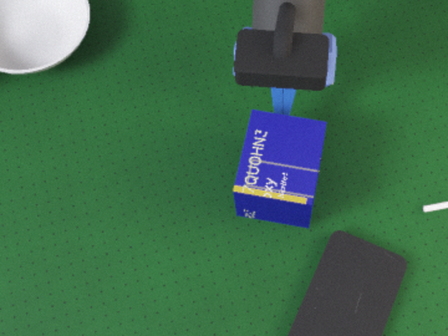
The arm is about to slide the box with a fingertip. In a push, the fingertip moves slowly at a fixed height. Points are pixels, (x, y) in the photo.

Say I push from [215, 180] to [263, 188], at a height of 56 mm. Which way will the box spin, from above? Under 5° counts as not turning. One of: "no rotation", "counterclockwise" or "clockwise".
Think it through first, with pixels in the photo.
In the photo, it goes mostly right.
The center of mass is at [280, 169]. Projected to the push's height, it's at [281, 158].
The push's line passes below the center of mass.
Pushing right, below the center of mass, turns it counterclockwise.
Answer: counterclockwise
